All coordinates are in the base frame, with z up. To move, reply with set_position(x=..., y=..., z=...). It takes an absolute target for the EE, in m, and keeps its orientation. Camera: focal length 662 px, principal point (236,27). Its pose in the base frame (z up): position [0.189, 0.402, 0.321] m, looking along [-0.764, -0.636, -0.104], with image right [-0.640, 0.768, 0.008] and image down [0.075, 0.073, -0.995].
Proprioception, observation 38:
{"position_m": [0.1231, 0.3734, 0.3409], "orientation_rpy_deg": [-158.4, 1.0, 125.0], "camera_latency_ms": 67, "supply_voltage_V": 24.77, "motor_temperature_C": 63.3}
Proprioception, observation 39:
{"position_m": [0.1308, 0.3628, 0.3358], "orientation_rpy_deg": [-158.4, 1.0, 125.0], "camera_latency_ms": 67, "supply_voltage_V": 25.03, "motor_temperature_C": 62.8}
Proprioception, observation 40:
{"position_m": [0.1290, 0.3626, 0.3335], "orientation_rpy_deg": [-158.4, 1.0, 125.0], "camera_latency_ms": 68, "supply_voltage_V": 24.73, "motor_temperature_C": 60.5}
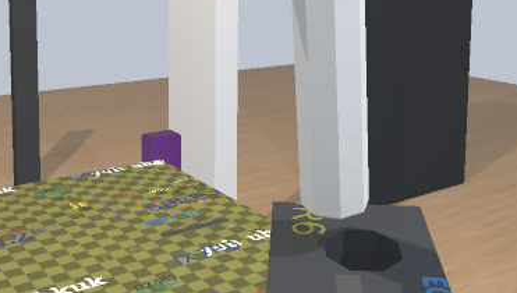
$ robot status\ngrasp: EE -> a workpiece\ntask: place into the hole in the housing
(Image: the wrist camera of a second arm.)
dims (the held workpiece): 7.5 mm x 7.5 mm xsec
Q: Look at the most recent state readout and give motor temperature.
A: 60.5 C
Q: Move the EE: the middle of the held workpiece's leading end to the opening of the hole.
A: set_position(x=0.1286, y=0.3662, z=0.3289)
